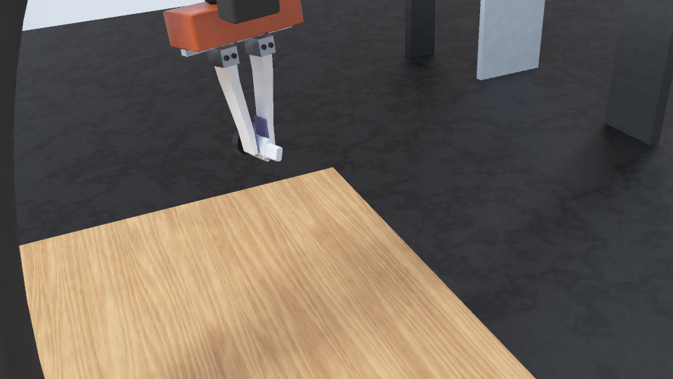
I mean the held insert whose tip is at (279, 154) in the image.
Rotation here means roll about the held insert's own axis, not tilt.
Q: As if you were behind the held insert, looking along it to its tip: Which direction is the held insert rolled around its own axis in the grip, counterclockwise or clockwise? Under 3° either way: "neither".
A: counterclockwise
